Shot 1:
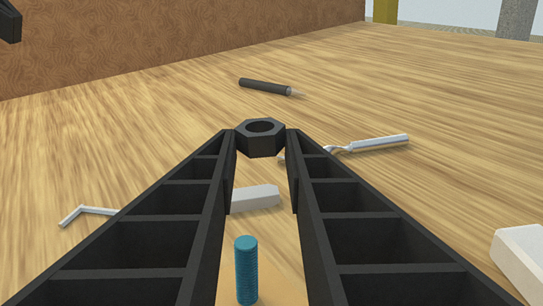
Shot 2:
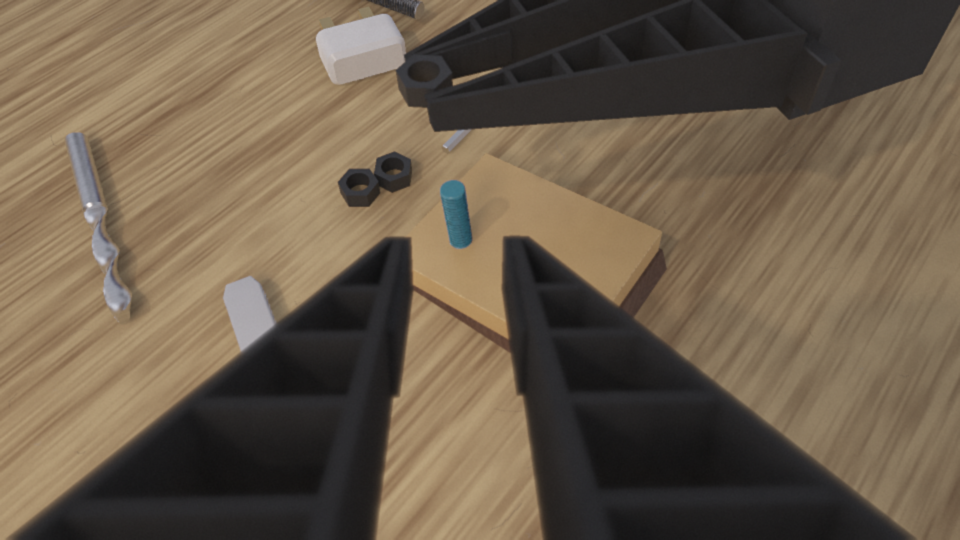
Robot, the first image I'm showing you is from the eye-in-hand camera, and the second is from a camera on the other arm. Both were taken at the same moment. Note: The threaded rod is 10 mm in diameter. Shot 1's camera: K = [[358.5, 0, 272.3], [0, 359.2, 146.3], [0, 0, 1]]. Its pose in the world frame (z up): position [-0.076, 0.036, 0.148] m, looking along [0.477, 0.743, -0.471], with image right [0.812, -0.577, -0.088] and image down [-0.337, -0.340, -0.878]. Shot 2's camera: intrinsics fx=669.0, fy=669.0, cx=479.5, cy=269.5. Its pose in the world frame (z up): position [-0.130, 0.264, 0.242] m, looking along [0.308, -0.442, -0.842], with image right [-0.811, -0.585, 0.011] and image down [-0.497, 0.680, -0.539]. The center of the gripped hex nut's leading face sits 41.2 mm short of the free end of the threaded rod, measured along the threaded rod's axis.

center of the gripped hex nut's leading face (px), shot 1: (261, 147)
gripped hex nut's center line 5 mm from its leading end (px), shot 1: (260, 135)
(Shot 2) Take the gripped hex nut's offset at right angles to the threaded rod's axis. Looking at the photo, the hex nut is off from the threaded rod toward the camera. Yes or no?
No
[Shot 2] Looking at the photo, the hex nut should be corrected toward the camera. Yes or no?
Yes
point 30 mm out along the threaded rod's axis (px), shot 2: (442, 127)
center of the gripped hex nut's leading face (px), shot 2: (426, 91)
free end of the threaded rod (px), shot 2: (452, 188)
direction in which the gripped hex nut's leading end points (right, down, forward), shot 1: [0.05, 0.89, 0.45]
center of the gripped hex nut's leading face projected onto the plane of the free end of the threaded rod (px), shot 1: (261, 238)
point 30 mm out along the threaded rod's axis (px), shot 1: (243, 177)
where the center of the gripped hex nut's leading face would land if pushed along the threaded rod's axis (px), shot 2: (442, 178)
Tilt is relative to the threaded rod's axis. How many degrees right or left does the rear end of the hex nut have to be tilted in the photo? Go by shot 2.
3.0° left.
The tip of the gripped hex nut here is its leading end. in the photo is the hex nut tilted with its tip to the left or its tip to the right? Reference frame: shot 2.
left
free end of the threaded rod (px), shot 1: (245, 241)
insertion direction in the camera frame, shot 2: [0.08, 0.59, 0.80]
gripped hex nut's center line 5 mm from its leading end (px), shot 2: (424, 79)
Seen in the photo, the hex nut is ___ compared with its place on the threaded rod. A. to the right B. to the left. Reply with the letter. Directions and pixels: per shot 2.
B
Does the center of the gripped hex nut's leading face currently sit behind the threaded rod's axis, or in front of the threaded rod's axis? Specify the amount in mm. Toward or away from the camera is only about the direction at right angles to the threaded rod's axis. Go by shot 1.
1.7 mm behind
